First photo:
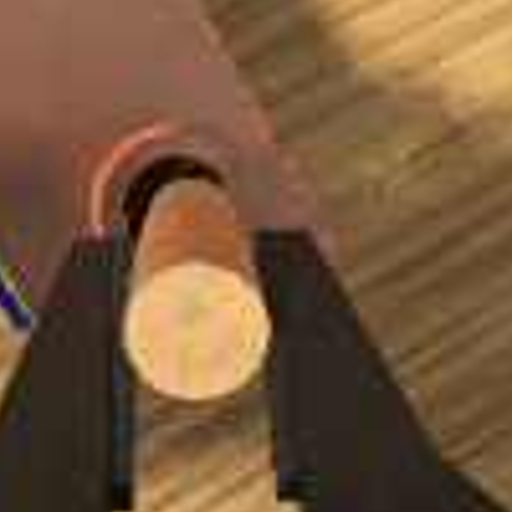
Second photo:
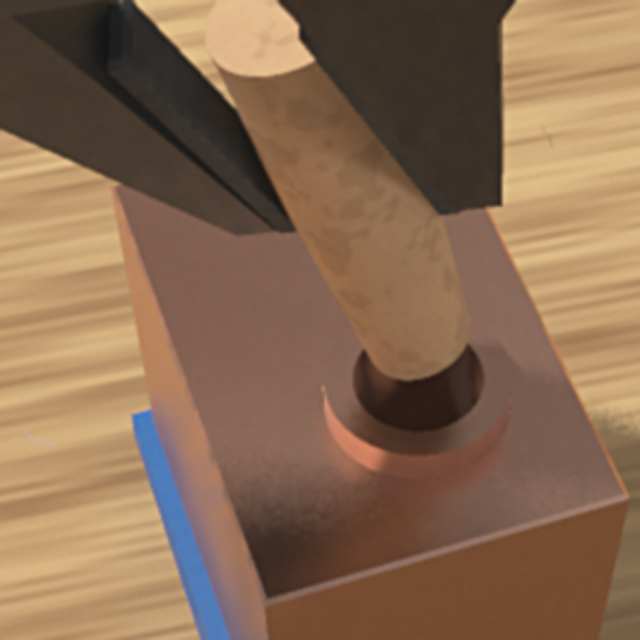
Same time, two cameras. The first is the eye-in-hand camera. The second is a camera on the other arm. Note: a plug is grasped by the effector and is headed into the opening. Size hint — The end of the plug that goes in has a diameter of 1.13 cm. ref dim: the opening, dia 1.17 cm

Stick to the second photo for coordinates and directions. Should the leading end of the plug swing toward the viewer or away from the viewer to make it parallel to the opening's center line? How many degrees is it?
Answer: 1° away
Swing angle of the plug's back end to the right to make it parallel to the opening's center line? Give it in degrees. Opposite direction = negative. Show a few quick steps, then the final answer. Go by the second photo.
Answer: Leading end at (419, 336)
30 mm back along its center line: (307, 64)
If it were straight, that would be at (428, 56)
The difference has a component of 121.3 px to the left
At about 14.14 px/mm, that's 121.3 / 14.14 = 8.6 mm
Its back end leans asin(8.6 / 30) = 17° that way, so its leading end points to the right
So: 17
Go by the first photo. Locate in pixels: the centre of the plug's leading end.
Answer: (191, 219)
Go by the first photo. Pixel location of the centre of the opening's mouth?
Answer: (176, 207)
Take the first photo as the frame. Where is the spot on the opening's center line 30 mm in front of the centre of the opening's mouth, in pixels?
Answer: (272, 282)
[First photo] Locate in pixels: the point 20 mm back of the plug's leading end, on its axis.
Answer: (194, 278)
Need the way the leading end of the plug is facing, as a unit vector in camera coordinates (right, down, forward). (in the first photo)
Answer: [-0.12, -0.33, 0.94]
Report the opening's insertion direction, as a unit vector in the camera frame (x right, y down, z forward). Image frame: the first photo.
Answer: [-0.40, -0.28, 0.87]
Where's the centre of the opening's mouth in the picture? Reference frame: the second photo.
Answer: (418, 377)
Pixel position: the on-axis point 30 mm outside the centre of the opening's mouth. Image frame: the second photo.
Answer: (426, 116)
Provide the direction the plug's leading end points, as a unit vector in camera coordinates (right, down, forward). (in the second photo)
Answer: [0.31, 0.44, 0.84]
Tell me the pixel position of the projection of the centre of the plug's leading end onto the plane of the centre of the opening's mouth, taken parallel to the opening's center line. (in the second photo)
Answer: (418, 377)
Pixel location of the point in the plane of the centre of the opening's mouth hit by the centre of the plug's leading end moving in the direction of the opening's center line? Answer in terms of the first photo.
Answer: (175, 207)
